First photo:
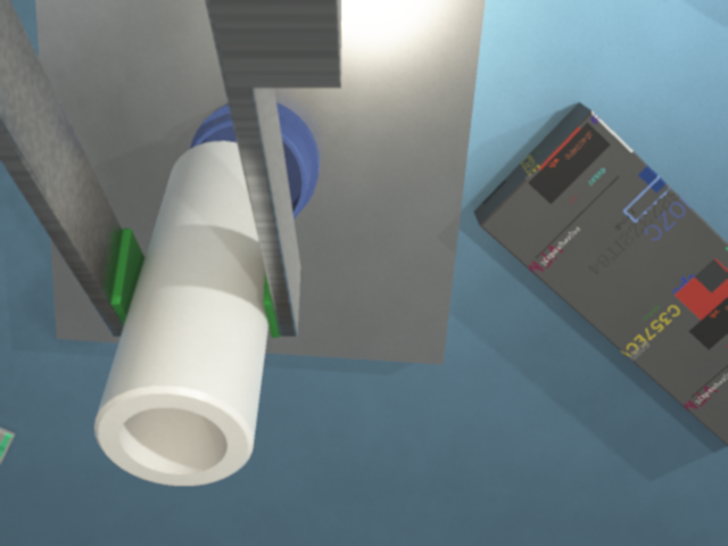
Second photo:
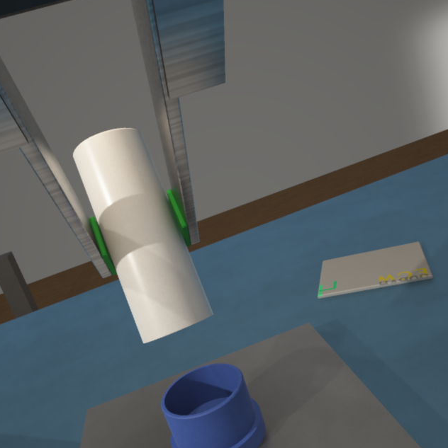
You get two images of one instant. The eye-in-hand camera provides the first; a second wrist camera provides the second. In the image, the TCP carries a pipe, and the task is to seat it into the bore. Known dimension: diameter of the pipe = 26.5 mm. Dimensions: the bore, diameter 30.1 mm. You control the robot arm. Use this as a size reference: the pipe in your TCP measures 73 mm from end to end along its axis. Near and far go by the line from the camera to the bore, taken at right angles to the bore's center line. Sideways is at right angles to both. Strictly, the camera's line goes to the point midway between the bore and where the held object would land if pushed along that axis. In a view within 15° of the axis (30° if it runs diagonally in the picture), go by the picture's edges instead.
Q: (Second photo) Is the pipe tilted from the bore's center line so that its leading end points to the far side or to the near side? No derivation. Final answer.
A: near side
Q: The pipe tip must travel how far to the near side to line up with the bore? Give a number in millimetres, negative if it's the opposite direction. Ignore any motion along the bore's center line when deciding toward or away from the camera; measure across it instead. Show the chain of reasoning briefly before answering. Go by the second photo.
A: The second photo: leading end at (178, 328), bore at (201, 388)
The first photo: leading end at (227, 190), bore at (245, 181)
Let g be the gap along the axis, d the offset away from the second photo's camera, and s the offset to the right in the second photo
s ≈ 0.0 mm
In the second photo it looks 22.0 mm out along the axis: 0.86 g + 0.51 d = 22.0
In the first photo it looks 3.8 mm out along the axis: 0.28 g + 0.83 d + 0.49 s = 3.8
Solving: g = 28.6 mm, d = -5.1 mm
Final answer: -5.1
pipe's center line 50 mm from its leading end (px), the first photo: (194, 345)
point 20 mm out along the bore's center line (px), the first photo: (234, 201)
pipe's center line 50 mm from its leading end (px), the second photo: (129, 200)
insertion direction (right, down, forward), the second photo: [0.30, 0.92, 0.25]
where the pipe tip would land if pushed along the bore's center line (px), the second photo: (204, 394)
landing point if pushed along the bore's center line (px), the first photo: (244, 162)
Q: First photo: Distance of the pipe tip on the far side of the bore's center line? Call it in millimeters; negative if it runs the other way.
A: -4.3
